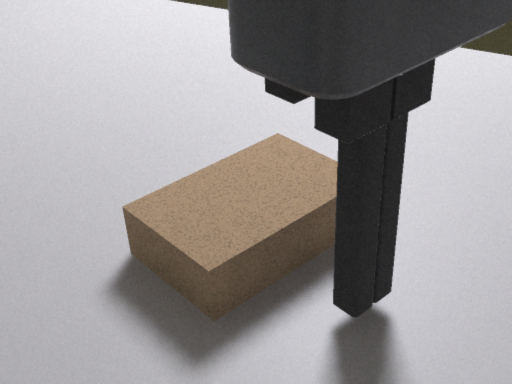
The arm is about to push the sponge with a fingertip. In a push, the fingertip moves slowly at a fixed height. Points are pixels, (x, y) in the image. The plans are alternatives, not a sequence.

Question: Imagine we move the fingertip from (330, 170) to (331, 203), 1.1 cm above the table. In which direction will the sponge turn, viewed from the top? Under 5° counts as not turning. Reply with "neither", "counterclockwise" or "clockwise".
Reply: clockwise

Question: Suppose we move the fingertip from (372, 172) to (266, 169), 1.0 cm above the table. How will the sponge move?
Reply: It slides, and turns counterclockwise by about 25° (seen from above).

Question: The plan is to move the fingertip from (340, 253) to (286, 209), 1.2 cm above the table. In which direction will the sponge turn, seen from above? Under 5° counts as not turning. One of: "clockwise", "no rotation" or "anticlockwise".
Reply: anticlockwise

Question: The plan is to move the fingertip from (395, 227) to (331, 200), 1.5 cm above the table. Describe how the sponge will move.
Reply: It slides, and turns counterclockwise by about 15° (seen from above).

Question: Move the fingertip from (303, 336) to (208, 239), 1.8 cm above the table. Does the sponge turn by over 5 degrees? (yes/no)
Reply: yes

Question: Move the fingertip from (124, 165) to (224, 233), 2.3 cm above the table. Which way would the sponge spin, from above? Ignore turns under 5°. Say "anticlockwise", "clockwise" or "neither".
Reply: anticlockwise
